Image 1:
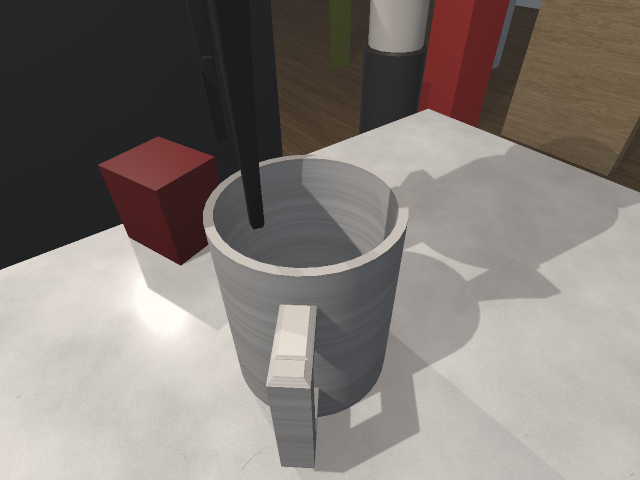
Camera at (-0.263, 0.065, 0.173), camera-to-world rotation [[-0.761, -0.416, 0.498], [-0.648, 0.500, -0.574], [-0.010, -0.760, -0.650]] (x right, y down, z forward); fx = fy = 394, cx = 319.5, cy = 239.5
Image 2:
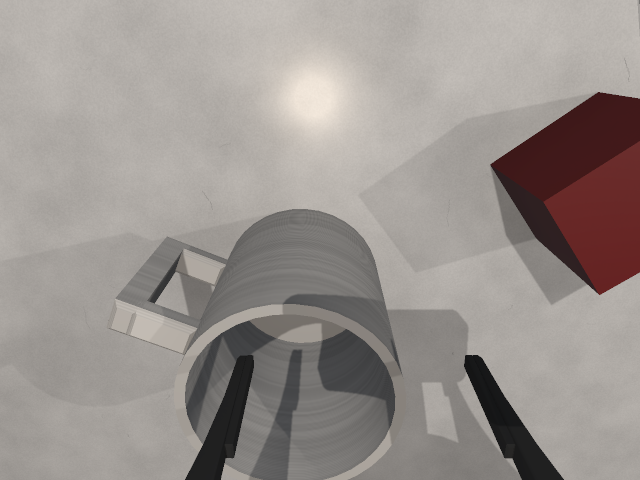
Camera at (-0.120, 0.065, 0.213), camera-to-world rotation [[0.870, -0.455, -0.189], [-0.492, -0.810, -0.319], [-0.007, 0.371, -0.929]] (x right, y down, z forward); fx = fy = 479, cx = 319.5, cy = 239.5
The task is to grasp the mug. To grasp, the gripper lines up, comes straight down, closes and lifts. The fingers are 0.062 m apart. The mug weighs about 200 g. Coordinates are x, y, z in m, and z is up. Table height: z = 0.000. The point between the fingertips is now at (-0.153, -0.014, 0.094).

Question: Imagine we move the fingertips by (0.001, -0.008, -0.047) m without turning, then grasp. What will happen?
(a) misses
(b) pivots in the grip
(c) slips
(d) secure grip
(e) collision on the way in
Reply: d

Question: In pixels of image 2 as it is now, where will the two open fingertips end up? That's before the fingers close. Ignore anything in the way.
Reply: (283, 301) and (442, 300)

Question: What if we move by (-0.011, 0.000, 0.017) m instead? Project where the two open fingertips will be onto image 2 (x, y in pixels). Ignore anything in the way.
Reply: (211, 416) and (444, 416)

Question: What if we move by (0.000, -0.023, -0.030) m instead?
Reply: (297, 355) and (466, 355)

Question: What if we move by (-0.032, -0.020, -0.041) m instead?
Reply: (227, 366) and (381, 366)

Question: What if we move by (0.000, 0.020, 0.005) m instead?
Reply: (210, 316) and (437, 316)

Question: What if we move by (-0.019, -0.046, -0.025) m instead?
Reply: (284, 427) and (447, 427)

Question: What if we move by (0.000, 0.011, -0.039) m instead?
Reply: (252, 273) and (422, 272)

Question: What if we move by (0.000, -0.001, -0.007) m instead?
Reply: (259, 349) and (459, 348)
